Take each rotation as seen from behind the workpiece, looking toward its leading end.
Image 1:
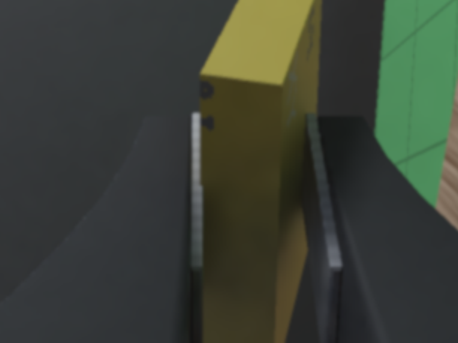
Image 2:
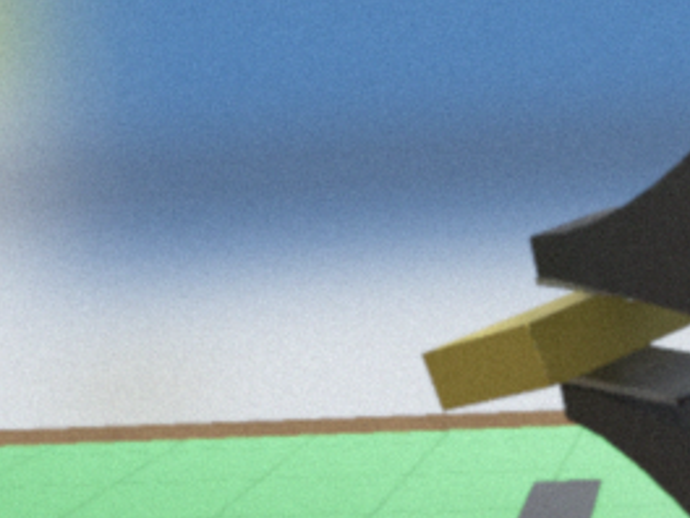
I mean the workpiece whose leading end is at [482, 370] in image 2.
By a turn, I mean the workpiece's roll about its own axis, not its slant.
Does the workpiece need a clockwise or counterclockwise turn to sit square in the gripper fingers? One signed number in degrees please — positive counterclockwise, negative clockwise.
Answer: 15
